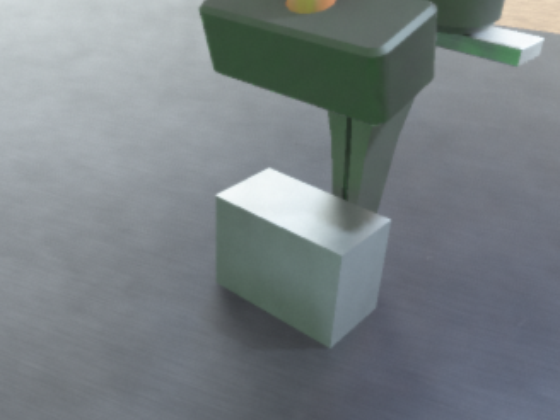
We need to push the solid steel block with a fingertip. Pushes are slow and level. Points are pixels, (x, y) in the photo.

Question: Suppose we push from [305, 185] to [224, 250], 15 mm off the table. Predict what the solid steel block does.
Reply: It slides, and turns counterclockwise by about 50° (seen from above).
